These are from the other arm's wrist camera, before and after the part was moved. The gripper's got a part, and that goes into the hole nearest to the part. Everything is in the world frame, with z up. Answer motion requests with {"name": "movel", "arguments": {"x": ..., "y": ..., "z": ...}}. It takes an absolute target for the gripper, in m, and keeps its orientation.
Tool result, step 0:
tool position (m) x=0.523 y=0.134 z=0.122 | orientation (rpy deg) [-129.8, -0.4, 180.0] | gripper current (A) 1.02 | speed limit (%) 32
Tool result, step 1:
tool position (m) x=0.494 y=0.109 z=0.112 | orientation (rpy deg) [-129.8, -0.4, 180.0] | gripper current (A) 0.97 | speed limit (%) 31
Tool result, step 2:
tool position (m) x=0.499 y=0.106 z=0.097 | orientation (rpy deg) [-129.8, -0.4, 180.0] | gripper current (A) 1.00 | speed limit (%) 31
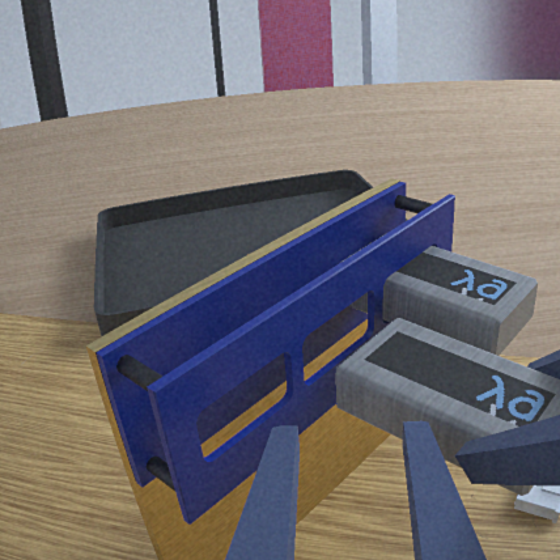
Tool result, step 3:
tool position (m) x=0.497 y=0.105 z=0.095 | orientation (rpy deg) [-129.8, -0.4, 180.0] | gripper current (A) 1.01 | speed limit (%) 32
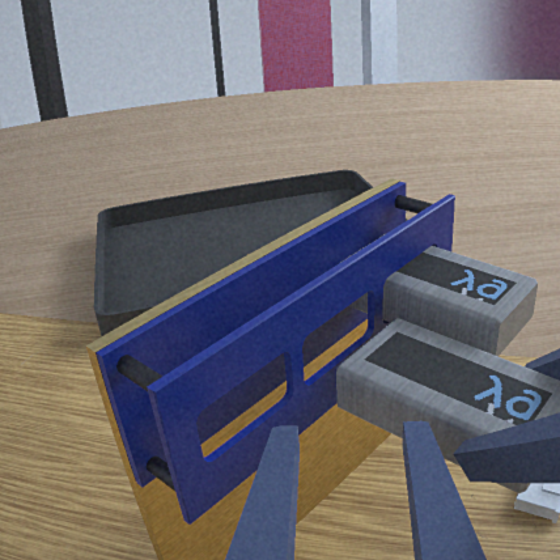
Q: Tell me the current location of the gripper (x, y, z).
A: x=0.497 y=0.105 z=0.095
